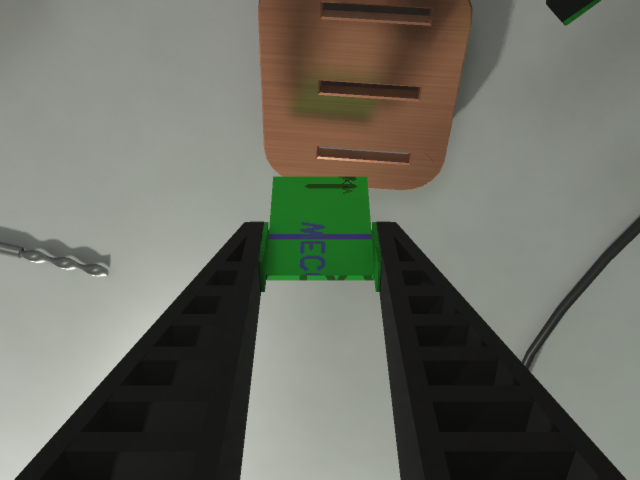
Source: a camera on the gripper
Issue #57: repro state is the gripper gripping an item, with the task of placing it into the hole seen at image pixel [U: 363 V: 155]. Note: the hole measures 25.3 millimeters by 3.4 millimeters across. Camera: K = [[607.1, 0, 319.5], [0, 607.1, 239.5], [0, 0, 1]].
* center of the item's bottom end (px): (320, 179)
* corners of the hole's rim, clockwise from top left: (318, 147), (410, 153), (408, 163), (318, 157)
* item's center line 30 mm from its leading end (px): (320, 270)
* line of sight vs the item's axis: 43°
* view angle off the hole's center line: 34°
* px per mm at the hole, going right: 3.6
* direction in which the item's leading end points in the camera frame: [0.00, -0.75, 0.66]
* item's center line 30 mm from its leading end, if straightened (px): (308, 260)
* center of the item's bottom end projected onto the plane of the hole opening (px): (325, 146)
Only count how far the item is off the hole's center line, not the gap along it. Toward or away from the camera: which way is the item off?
Toward the camera
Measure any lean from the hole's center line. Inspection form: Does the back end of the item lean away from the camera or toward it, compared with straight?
The back end leans 6° away from the camera.
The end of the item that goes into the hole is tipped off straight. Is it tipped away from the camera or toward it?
toward
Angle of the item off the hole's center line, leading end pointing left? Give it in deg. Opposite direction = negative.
5
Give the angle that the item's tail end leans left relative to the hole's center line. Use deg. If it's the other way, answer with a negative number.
-5
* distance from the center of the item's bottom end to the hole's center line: 11 mm
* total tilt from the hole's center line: 8°
